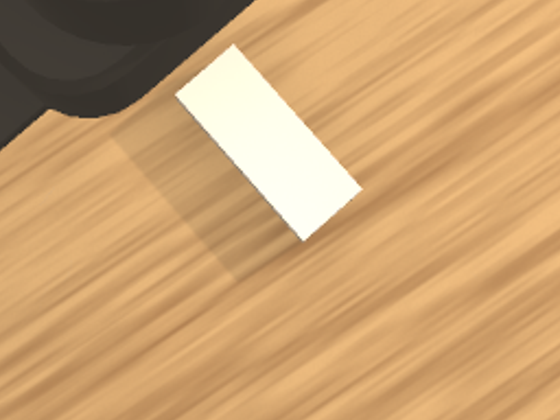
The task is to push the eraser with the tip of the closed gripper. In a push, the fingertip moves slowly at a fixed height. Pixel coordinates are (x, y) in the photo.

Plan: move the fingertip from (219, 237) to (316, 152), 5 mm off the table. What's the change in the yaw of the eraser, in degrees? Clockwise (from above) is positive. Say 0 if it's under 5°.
-48
